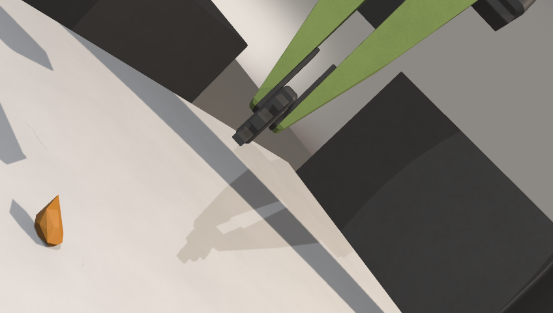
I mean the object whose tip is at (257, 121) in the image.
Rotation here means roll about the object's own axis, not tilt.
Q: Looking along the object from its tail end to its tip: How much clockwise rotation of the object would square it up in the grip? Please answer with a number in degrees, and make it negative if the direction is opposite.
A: 2
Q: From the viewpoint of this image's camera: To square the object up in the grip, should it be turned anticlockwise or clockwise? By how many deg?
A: Anticlockwise, 2°
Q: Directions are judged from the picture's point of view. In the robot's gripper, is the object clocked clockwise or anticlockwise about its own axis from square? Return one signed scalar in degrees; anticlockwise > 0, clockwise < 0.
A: -2
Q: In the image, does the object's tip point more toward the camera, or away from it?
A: Toward
